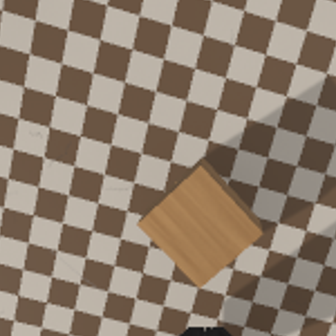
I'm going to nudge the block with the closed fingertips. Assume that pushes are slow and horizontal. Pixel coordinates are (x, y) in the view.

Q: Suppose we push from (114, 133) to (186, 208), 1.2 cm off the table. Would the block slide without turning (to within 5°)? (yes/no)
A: yes
